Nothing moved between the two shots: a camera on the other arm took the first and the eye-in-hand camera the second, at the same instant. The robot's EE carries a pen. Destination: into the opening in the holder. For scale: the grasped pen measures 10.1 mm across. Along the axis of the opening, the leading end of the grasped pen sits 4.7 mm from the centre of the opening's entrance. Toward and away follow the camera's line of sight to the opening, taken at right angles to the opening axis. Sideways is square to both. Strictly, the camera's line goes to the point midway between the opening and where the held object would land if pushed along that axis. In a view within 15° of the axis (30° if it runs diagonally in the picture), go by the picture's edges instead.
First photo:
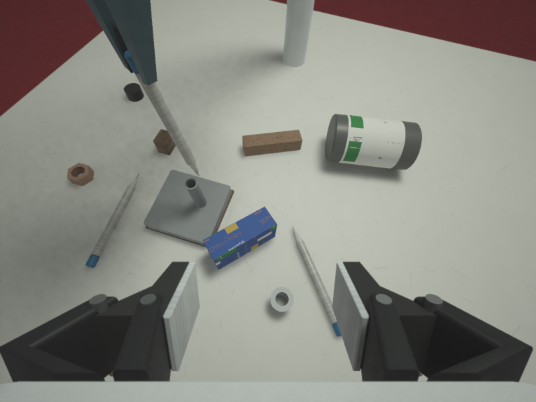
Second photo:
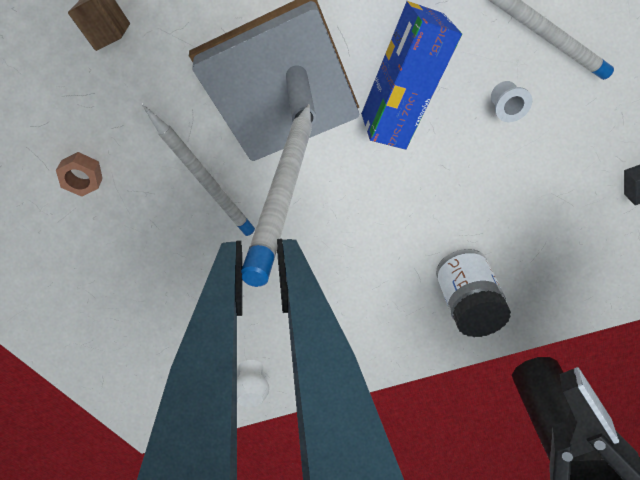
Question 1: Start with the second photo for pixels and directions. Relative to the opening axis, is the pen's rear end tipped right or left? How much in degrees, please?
left, 14°
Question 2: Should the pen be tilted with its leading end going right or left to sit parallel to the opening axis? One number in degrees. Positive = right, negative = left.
-14
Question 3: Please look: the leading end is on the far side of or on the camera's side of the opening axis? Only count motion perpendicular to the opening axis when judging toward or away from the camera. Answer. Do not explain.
camera's side
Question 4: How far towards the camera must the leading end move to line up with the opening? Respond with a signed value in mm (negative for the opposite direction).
-10.3
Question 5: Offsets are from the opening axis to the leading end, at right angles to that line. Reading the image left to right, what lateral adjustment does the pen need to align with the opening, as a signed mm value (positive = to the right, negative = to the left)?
-3.9 mm
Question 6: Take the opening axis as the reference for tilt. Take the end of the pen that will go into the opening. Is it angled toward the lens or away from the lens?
Away from the lens
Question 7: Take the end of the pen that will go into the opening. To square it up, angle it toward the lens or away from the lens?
Toward the lens
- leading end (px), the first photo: (199, 175)
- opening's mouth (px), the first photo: (191, 183)
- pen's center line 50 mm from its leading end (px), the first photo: (179, 140)
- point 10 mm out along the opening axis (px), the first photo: (188, 179)
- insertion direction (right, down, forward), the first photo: [-0.01, 0.41, 0.91]
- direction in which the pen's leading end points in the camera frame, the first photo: [0.15, 0.57, 0.81]
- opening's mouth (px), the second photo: (304, 118)
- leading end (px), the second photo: (308, 104)
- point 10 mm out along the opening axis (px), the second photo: (305, 128)
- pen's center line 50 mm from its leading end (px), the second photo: (292, 155)
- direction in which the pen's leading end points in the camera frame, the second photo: [0.13, -0.67, 0.73]
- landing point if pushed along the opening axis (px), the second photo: (307, 100)
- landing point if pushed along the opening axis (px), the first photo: (199, 178)
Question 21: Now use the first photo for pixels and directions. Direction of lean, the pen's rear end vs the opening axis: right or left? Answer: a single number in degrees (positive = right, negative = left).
-3
